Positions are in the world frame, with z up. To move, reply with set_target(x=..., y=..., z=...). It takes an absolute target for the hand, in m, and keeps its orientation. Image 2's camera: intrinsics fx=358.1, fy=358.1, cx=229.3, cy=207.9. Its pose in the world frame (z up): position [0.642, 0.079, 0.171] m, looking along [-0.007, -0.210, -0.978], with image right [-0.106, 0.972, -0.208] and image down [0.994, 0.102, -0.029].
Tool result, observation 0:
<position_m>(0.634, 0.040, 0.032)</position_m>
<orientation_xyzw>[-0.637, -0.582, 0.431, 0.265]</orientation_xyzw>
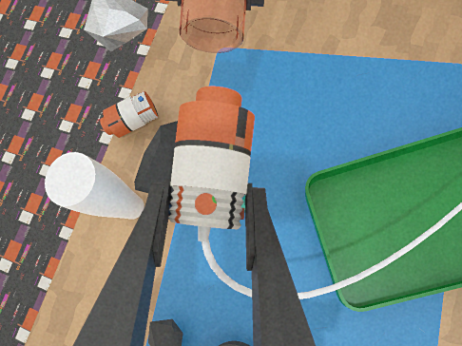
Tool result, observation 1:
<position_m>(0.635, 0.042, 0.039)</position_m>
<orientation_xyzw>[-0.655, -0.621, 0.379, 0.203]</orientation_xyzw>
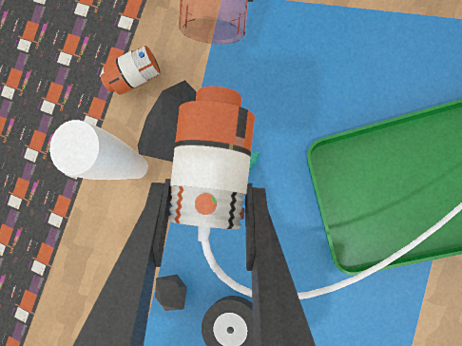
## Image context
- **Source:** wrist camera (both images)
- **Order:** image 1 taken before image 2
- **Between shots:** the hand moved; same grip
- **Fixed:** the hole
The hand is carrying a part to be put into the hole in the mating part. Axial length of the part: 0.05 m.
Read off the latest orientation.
[-0.655, -0.621, 0.379, 0.203]
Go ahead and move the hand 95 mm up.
set_target(x=0.635, y=0.042, z=0.134)
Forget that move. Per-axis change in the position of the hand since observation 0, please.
(0.001, 0.002, 0.007)
